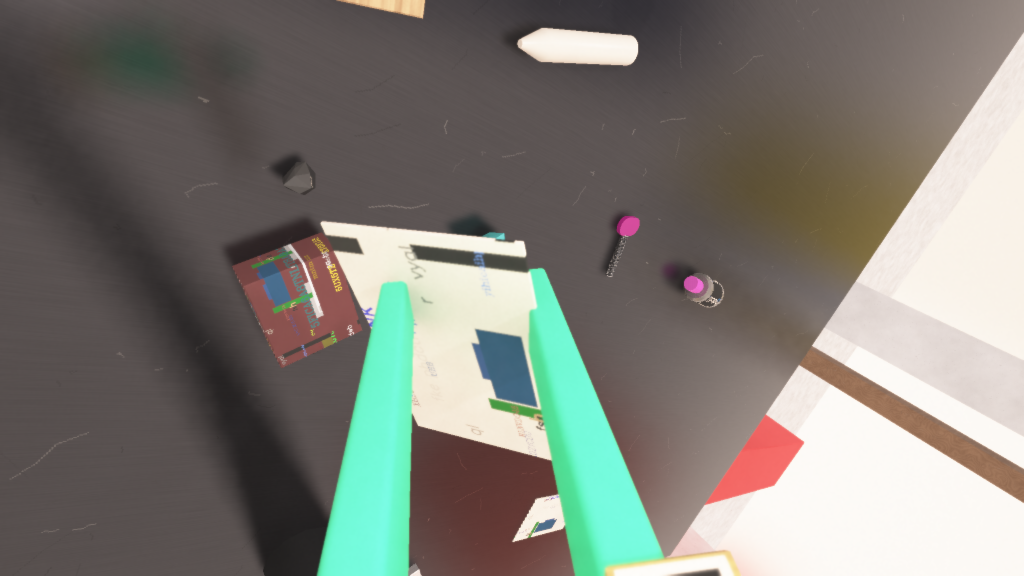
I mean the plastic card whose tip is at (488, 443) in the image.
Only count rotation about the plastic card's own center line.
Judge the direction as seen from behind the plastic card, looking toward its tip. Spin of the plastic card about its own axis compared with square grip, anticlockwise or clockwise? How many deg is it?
clockwise, 29°
